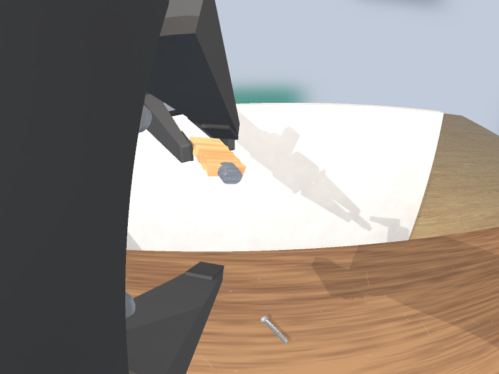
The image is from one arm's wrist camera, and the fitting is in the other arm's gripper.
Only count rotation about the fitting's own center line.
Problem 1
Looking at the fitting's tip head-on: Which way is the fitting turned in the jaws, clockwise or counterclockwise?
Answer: Clockwise
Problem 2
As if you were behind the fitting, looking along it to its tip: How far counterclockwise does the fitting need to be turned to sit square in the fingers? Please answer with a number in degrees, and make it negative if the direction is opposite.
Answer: -17
